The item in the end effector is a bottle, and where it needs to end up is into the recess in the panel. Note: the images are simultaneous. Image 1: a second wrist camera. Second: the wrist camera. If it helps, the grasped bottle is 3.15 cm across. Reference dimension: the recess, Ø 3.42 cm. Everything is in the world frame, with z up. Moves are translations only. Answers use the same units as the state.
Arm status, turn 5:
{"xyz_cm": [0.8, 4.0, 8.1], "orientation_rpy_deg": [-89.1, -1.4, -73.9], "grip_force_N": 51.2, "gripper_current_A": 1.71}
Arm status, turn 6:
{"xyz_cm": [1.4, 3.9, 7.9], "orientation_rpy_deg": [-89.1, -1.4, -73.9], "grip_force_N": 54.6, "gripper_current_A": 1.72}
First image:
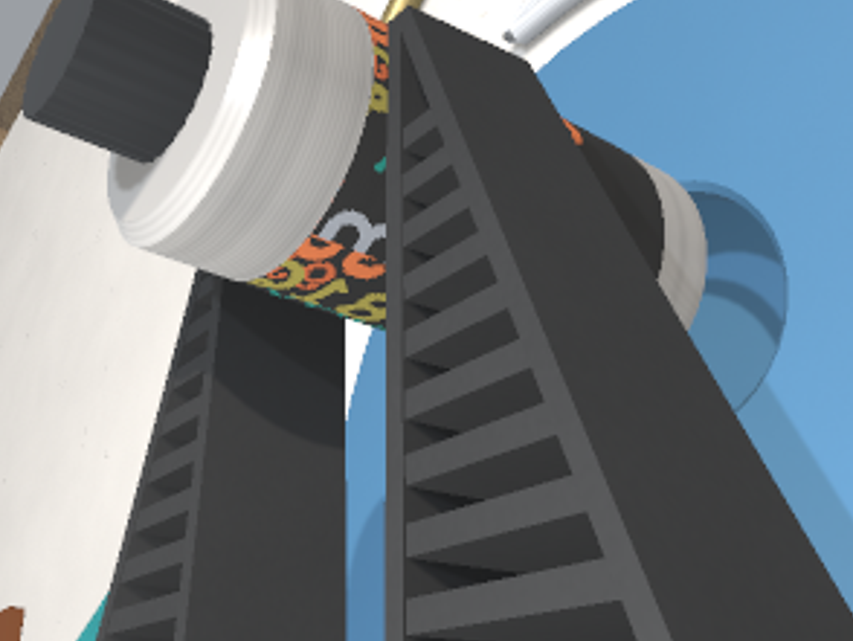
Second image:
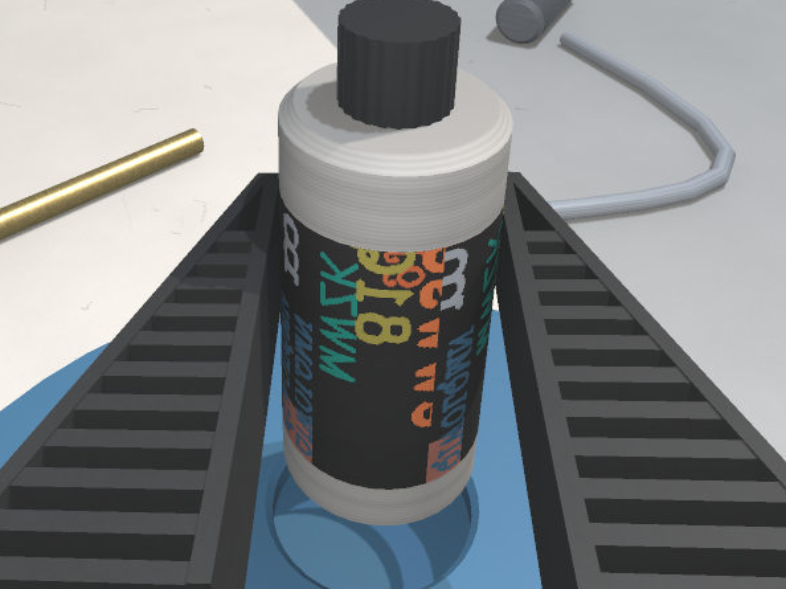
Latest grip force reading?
54.6 N
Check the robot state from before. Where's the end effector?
[1.4, 3.9, 7.9]
